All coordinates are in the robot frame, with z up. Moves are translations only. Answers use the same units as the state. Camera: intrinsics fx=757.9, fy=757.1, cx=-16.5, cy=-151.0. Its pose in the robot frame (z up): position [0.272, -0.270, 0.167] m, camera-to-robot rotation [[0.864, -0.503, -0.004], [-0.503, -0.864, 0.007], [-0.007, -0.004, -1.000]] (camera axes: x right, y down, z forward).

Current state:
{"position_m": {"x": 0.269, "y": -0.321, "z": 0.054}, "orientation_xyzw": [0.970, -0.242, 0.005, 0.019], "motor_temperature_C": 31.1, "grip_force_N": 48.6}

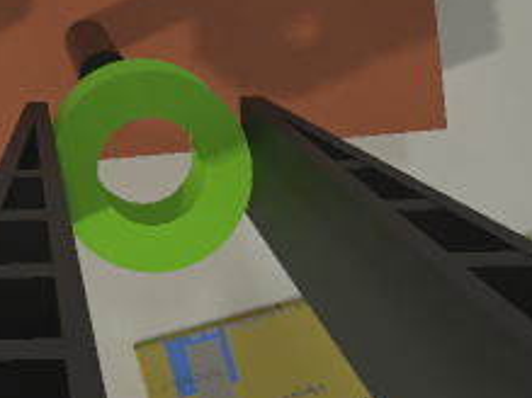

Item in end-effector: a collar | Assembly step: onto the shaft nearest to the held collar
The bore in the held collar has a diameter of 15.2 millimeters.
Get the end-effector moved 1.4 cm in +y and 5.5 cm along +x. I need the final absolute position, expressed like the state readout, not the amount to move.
{"x": 0.324, "y": -0.307, "z": 0.054}
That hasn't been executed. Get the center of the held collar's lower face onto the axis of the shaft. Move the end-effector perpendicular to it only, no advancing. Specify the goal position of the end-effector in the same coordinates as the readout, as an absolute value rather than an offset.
{"x": 0.270, "y": -0.310, "z": 0.054}
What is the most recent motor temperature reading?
31.1 C
